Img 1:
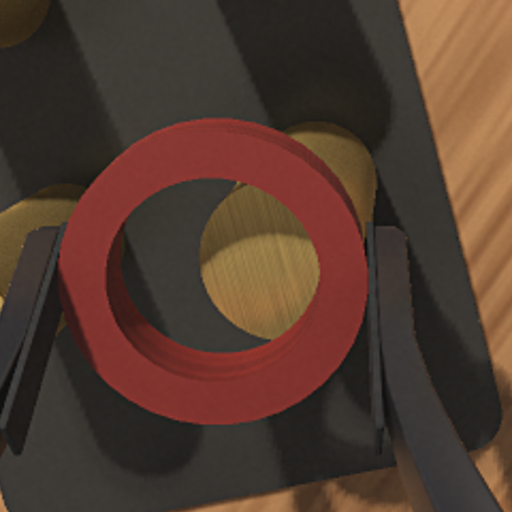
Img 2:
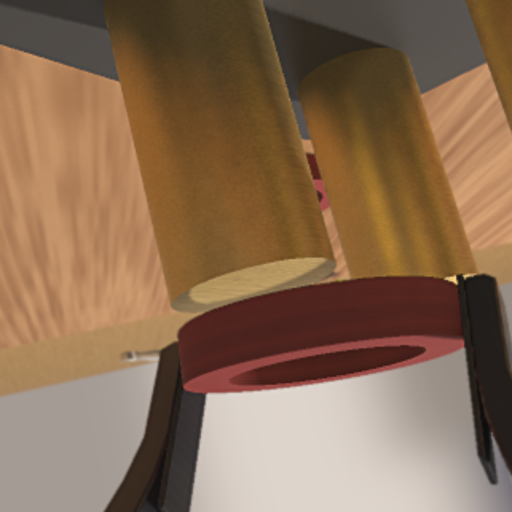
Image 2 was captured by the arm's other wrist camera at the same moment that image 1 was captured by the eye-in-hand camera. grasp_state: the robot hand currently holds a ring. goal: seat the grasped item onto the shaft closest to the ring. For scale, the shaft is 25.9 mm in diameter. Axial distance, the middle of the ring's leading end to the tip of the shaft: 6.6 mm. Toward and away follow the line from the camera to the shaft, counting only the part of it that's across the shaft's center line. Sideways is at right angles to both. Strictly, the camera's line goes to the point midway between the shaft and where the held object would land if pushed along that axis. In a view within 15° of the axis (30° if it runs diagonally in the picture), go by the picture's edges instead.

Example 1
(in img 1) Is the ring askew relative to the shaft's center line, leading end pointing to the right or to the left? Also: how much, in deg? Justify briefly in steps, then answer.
Leading end at [220, 259]
10 mm back along its center line: [211, 287]
If it were straight, that would be at [204, 284]
The difference has a component of 7.6 px to the right
At about 7.4 px/mm, that's 7.6 / 7.4 = 1.0 mm
Its rear end leans asin(1.0 / 10) = 6° that way, so its leading end points to the left
=> Left, 6°
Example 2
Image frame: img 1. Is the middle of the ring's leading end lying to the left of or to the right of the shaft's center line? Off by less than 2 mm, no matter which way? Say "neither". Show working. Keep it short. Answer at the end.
Leading end at [220, 259], shaft at [281, 260]
Gap along the axis ≈ 6.6 mm
Pushed straight on, it lands at [230, 244]
Its miss has a component of 52.7 px to the left
Scale that way ≈ 6.46 px/mm
Offset = 52.7 / 6.46 = 8.2 mm
=> Left
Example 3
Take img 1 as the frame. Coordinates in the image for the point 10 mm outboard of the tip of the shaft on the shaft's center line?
[271, 284]
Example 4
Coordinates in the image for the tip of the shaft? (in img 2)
[254, 286]
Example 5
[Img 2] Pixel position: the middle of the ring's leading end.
[318, 313]
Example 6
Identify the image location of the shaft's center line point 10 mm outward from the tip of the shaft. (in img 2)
[270, 350]
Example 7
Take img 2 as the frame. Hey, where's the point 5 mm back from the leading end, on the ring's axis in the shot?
[324, 346]
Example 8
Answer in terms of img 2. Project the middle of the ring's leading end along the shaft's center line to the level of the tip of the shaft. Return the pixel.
[307, 272]
